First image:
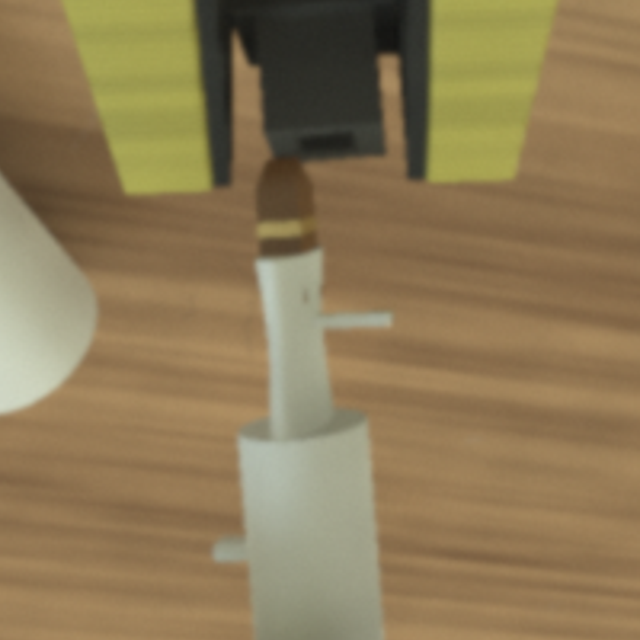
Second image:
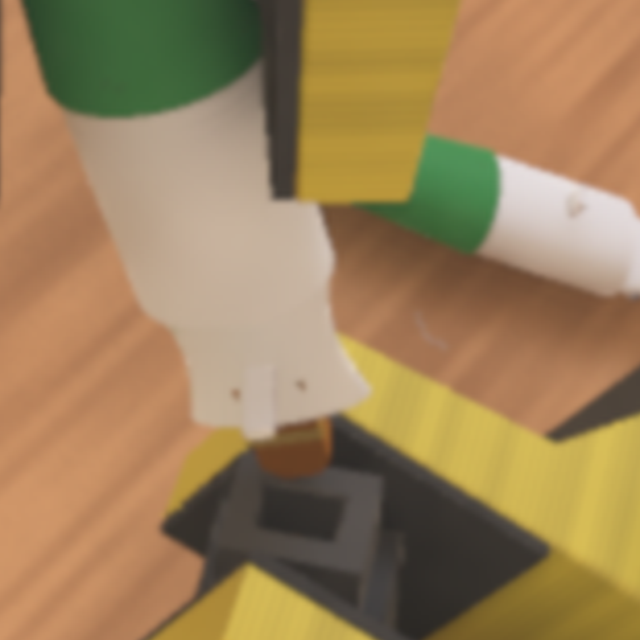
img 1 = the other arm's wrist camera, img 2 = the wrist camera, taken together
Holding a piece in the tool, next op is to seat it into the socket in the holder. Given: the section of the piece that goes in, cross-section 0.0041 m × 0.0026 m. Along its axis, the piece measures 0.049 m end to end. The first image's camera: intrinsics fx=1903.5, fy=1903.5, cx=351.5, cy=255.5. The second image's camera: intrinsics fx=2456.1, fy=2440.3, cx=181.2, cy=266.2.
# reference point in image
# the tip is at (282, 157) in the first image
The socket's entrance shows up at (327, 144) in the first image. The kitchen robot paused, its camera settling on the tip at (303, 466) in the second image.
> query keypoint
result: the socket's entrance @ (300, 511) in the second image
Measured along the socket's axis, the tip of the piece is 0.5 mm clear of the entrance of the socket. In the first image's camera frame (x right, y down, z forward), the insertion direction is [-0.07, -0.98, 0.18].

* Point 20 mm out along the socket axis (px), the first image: (351, 475)
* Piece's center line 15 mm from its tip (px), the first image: (301, 401)
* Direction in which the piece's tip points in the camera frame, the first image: [-0.08, -0.99, -0.08]
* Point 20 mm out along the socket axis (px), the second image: (312, 287)
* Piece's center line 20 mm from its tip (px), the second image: (217, 230)
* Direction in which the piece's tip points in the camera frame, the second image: [0.26, 0.69, 0.68]
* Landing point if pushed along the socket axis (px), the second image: (303, 471)
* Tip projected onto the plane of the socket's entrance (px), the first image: (281, 149)
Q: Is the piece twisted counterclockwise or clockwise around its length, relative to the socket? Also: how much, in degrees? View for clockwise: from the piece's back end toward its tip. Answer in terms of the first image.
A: 11 degrees counterclockwise
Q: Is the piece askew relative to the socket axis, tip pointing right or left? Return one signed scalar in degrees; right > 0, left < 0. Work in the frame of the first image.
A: 0
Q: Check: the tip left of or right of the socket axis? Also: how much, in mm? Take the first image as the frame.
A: 2.8 mm left
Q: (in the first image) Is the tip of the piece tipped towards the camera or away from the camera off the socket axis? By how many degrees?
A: 15 degrees towards
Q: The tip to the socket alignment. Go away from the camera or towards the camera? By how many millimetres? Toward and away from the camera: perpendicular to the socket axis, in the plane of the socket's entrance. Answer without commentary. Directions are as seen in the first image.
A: 0.6 mm towards
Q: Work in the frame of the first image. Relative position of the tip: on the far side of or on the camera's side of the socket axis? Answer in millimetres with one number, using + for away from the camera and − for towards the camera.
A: 0.6
